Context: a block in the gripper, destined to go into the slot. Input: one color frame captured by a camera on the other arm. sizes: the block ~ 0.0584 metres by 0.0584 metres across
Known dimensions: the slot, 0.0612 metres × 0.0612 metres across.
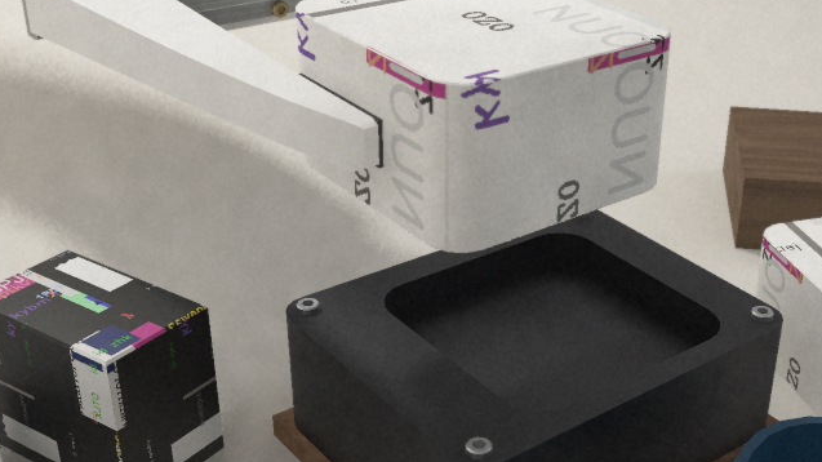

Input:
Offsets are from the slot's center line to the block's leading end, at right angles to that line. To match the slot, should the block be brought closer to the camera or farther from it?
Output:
Farther
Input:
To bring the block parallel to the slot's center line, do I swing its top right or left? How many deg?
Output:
0 deg
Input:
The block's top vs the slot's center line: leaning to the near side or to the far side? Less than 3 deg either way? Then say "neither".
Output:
neither
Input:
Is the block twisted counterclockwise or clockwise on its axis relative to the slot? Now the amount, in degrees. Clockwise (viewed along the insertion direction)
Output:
Counterclockwise, 1 deg
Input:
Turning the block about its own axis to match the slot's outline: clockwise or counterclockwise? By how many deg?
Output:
Clockwise, 1 deg
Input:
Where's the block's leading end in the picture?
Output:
(480, 169)
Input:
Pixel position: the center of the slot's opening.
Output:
(551, 311)
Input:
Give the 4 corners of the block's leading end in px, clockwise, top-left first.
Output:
(290, 155), (502, 99), (672, 183), (451, 262)
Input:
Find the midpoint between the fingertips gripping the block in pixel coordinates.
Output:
(503, 111)
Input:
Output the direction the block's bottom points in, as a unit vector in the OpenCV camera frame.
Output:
[-0.06, 0.87, 0.48]
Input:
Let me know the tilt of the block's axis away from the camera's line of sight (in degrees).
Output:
65 deg
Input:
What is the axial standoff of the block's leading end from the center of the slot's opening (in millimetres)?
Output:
37.1 mm
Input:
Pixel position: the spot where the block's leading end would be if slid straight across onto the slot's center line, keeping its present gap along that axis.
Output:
(559, 166)
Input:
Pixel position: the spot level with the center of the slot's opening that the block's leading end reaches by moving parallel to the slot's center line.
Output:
(478, 315)
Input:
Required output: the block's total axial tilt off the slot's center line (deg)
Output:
0 deg
